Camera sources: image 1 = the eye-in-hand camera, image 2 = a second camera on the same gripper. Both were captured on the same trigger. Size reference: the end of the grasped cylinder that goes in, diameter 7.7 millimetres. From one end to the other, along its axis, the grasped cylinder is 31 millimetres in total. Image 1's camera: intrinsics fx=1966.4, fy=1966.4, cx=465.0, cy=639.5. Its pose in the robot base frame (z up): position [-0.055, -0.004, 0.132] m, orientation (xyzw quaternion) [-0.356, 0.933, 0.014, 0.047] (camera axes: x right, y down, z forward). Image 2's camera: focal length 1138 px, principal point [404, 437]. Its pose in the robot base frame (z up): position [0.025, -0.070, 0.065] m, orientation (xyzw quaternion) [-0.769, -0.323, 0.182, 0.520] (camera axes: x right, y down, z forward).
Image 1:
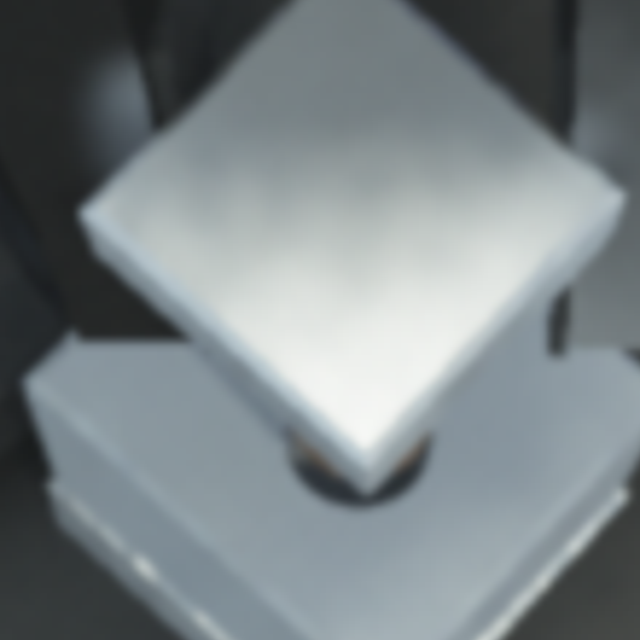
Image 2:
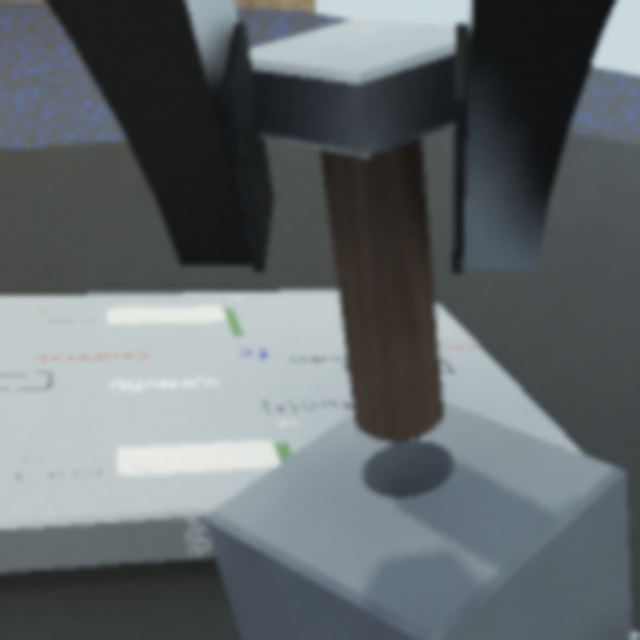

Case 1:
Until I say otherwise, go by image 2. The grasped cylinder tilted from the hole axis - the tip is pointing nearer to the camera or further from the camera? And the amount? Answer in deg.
nearer, 5 degrees

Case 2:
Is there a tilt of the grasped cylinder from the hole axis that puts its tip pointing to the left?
yes
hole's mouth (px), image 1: [358, 437]
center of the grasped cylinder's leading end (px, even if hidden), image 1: [362, 410]
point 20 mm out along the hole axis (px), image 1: [377, 297]
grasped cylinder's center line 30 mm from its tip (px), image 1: [354, 212]
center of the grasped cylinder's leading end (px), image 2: [400, 423]
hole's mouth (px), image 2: [408, 468]
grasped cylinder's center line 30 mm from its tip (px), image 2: [362, 63]
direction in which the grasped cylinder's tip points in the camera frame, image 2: [0.09, 0.86, 0.50]
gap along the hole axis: 5 mm
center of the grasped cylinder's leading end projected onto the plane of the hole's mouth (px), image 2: [407, 467]
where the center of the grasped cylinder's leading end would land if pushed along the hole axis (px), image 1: [358, 439]

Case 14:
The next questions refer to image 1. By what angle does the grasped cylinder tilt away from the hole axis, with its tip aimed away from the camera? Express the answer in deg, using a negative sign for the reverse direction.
5

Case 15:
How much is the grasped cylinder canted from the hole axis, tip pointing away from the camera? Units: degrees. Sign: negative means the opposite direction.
5
